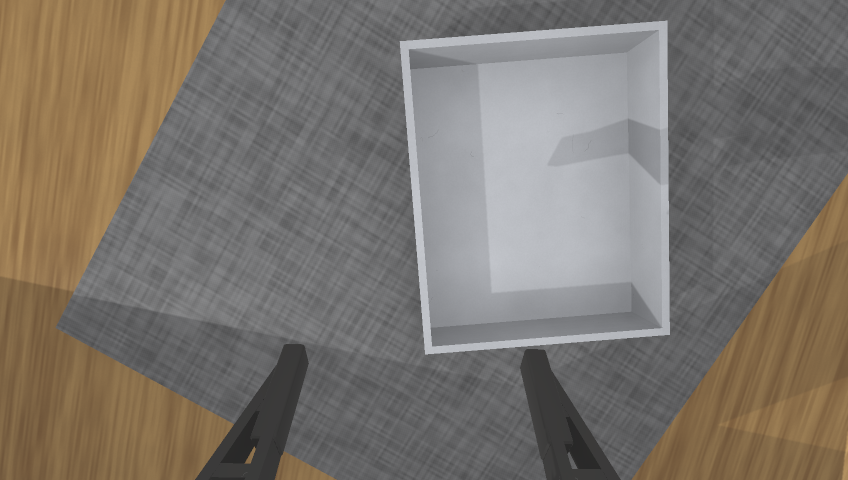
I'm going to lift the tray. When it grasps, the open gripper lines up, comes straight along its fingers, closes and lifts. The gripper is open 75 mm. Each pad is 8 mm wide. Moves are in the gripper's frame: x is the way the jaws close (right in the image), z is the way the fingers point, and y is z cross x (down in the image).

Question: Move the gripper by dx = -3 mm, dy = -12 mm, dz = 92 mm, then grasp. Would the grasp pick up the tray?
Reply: Yes.

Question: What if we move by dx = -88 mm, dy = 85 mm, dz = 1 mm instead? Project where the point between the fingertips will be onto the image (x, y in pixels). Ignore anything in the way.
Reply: (227, 462)

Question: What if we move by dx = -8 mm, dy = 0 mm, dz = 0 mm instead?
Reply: (391, 355)
